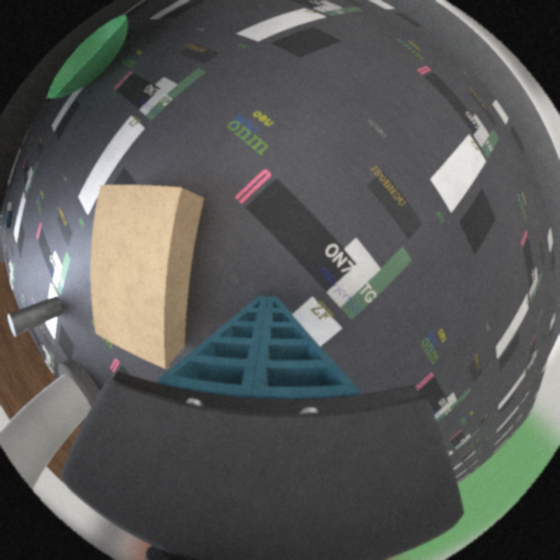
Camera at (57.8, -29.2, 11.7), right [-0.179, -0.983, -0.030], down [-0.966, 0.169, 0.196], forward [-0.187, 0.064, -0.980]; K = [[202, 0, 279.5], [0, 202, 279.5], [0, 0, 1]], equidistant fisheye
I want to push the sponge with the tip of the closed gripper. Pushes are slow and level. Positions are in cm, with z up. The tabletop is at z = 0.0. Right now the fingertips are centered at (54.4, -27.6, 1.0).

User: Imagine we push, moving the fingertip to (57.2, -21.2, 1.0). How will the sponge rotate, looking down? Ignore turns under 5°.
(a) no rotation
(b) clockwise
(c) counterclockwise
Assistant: a

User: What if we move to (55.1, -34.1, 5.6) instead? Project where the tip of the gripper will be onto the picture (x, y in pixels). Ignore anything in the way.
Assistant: (426, 294)

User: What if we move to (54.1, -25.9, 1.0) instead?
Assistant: (241, 313)
